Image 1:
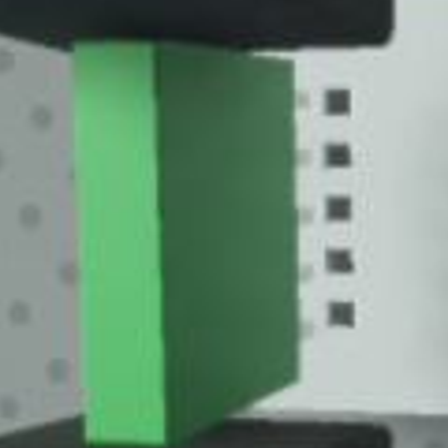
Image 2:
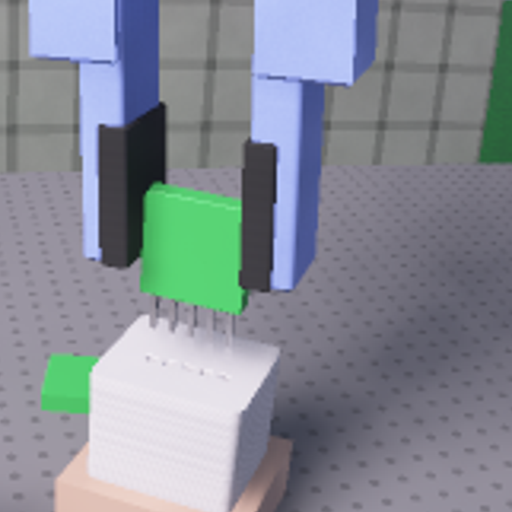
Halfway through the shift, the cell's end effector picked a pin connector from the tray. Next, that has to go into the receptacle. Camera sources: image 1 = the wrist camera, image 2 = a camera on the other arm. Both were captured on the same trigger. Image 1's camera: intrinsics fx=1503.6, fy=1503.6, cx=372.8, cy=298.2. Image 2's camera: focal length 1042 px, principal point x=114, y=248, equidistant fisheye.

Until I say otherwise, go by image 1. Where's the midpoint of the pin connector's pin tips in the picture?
x=304, y=214
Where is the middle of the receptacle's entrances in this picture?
x=339, y=209
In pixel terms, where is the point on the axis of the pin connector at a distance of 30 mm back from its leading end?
x=169, y=237
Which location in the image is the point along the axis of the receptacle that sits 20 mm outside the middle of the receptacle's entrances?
x=268, y=221
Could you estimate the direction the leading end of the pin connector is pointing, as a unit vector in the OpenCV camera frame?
[0.27, -0.11, 0.96]
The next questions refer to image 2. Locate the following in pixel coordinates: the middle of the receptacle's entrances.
x=187, y=367
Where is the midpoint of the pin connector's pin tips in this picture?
x=190, y=336
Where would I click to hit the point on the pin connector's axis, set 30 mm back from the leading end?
x=199, y=227
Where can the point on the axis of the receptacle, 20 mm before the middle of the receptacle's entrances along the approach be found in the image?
x=193, y=298
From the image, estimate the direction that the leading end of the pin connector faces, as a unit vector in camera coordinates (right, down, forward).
[-0.04, 0.91, 0.42]
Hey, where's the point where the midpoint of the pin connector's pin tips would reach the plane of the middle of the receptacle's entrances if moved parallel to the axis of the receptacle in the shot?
x=187, y=368
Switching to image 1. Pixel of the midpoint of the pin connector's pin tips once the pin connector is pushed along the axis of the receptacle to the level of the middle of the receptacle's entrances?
x=336, y=209
